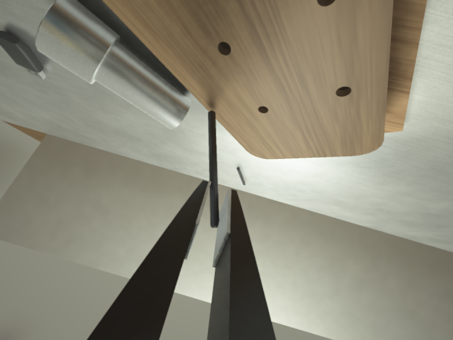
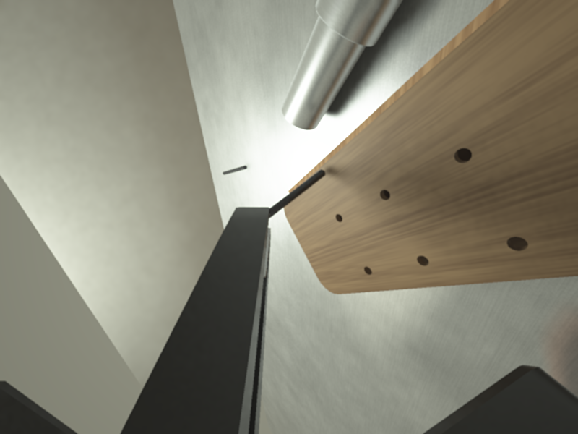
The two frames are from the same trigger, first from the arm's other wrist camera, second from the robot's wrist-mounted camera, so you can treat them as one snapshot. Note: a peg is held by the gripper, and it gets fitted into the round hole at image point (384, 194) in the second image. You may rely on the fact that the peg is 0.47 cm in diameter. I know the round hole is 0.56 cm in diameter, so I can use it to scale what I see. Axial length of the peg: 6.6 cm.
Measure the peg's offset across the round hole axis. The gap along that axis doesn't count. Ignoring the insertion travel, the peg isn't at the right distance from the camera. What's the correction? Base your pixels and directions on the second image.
Bring it closer to the camera.
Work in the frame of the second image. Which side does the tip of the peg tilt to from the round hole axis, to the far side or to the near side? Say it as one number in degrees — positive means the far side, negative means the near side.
-13
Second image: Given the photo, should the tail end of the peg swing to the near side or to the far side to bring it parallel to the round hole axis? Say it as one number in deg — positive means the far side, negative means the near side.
-13
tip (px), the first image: (211, 111)
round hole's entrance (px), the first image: (224, 48)
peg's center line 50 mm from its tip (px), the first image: (214, 195)
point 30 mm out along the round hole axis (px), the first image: (201, 107)
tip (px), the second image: (323, 172)
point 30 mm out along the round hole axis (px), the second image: (347, 215)
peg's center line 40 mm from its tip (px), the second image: (273, 210)
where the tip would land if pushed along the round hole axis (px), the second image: (325, 171)
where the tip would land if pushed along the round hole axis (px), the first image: (212, 109)
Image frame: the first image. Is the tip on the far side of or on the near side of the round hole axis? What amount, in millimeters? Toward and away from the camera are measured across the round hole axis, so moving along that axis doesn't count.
far side, 39.7 mm
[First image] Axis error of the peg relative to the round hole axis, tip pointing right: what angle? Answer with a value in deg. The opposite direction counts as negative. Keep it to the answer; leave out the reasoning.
-19
